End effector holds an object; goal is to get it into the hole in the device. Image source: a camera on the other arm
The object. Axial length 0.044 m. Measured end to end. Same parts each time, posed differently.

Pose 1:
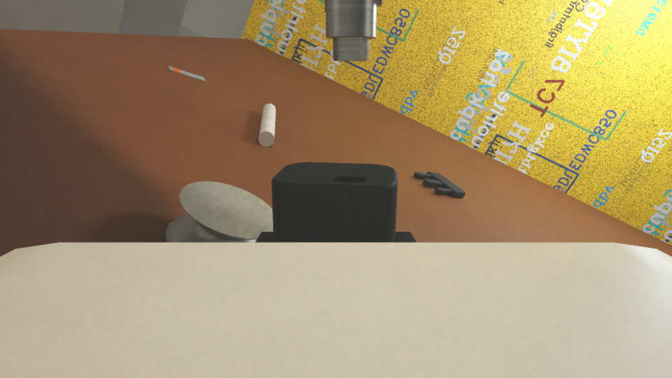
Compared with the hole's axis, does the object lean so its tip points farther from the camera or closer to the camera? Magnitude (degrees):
0.0°
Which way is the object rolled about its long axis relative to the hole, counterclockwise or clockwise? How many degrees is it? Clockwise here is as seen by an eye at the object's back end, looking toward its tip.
0.0°
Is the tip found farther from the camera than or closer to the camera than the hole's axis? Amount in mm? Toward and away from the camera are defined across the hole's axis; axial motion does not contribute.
0.0 mm
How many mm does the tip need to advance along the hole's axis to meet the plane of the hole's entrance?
28.6 mm

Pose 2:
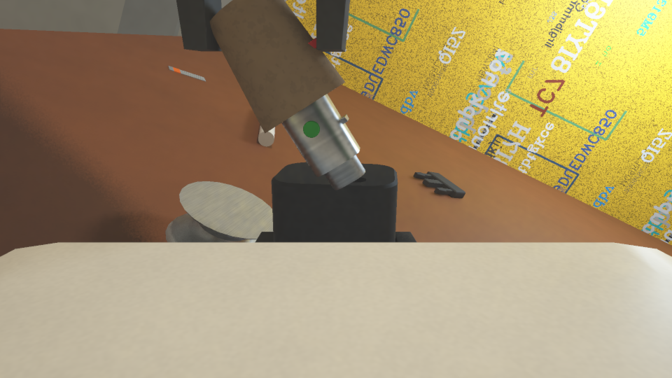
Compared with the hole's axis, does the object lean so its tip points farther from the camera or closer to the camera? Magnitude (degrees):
Closer, 1.4°
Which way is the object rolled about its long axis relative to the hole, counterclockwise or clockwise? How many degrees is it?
Counterclockwise, 0.9°
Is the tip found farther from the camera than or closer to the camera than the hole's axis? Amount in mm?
Closer, 10.3 mm
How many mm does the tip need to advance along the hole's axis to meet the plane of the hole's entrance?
2.3 mm

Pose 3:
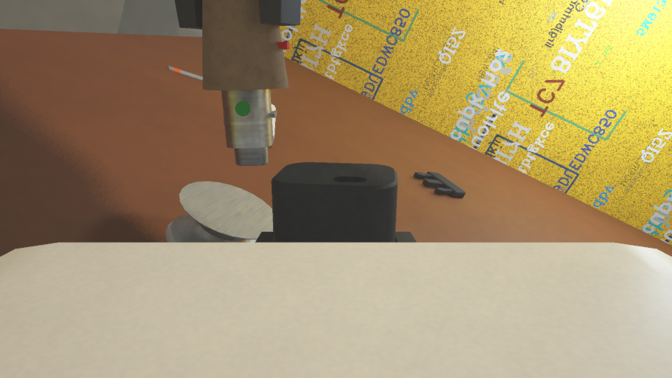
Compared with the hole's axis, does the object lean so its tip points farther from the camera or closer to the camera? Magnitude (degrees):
Farther, 1.5°
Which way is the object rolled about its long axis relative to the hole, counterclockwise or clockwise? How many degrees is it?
Counterclockwise, 6.8°
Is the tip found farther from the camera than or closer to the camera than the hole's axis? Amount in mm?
Farther, 6.4 mm
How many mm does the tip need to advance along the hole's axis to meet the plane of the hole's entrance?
3.0 mm

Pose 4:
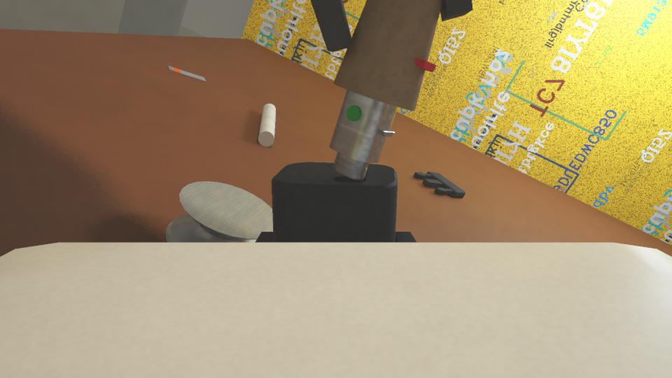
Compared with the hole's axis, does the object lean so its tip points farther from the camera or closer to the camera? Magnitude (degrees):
Farther, 1.0°
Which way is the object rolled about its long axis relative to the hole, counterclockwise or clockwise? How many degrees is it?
Clockwise, 29.8°
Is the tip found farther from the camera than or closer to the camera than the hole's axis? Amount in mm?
Closer, 3.9 mm
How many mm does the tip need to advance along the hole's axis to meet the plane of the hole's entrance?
2.4 mm

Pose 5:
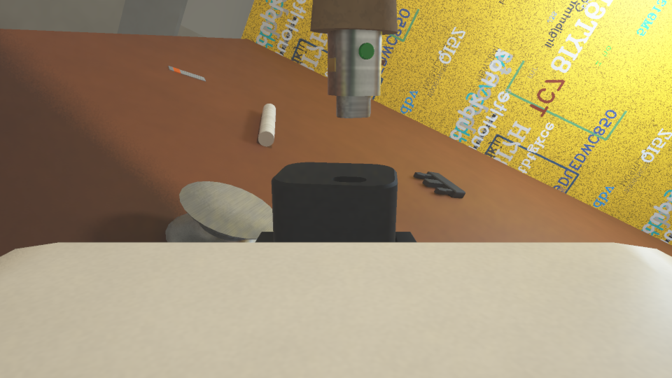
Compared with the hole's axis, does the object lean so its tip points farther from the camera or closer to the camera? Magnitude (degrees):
Closer, 0.7°
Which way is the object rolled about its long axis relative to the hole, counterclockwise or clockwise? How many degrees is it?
Counterclockwise, 31.8°
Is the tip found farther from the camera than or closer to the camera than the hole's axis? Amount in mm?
Closer, 1.4 mm
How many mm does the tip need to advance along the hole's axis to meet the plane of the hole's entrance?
15.8 mm

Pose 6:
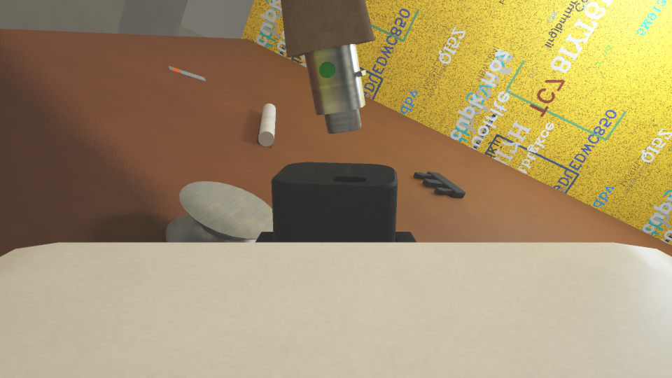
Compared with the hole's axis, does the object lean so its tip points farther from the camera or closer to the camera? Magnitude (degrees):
Farther, 0.9°
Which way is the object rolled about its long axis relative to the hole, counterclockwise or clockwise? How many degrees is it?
Clockwise, 8.5°
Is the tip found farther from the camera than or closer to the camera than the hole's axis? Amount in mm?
Closer, 0.7 mm
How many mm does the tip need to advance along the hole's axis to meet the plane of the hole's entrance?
12.4 mm

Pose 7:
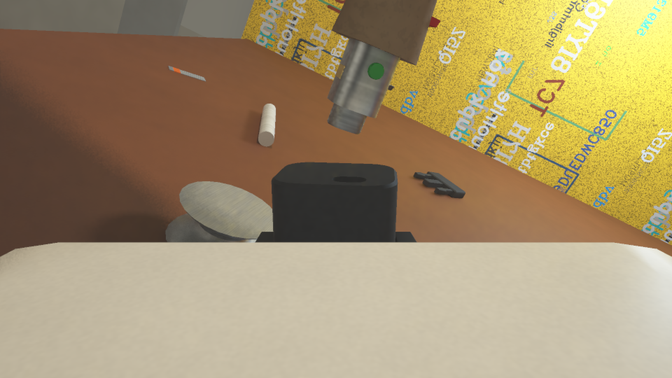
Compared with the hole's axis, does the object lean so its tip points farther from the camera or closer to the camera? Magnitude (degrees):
Farther, 1.3°
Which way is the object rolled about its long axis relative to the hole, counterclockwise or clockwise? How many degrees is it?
Counterclockwise, 23.4°
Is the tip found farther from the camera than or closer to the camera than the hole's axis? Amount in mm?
Closer, 3.9 mm
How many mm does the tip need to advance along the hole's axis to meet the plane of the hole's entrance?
13.4 mm
